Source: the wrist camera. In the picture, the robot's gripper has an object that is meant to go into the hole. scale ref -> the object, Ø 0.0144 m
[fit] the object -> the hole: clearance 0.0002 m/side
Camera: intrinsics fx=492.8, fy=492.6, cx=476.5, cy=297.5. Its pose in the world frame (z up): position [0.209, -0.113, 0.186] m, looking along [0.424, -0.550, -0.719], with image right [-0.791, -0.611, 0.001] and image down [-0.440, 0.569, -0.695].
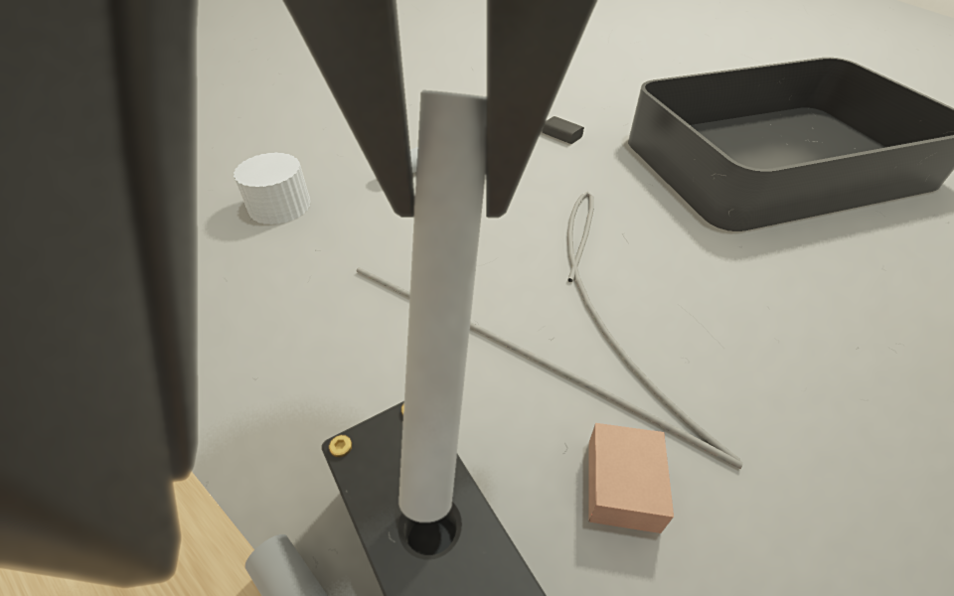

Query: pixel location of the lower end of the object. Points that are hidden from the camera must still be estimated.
[425, 501]
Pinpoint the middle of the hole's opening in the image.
[430, 525]
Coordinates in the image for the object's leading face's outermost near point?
[431, 521]
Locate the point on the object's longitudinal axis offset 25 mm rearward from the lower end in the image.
[431, 425]
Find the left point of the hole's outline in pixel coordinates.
[403, 532]
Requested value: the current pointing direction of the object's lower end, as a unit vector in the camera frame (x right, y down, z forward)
[-0.10, 0.93, 0.36]
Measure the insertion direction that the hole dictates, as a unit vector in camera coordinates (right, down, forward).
[0.00, 0.69, 0.72]
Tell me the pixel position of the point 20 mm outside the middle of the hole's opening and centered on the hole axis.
[424, 496]
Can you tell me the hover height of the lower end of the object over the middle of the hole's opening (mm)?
8.5 mm
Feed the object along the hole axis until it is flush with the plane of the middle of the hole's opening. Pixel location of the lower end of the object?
[427, 513]
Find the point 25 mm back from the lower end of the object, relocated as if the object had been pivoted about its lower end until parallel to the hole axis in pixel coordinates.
[417, 459]
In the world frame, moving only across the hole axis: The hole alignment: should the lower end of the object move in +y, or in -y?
+y
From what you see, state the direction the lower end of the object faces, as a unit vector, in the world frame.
[-0.18, 0.39, -0.91]
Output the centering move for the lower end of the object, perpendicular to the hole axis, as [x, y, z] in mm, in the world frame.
[-2.7, 2.1, 0.0]
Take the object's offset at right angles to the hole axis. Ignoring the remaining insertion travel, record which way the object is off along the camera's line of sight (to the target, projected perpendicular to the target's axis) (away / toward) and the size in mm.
Away, 3.4 mm
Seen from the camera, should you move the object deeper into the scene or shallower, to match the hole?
Shallower
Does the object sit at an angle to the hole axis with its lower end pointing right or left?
left
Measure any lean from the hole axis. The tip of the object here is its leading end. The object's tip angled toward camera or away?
toward
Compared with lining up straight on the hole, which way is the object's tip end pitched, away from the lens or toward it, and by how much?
Toward the lens, 23°
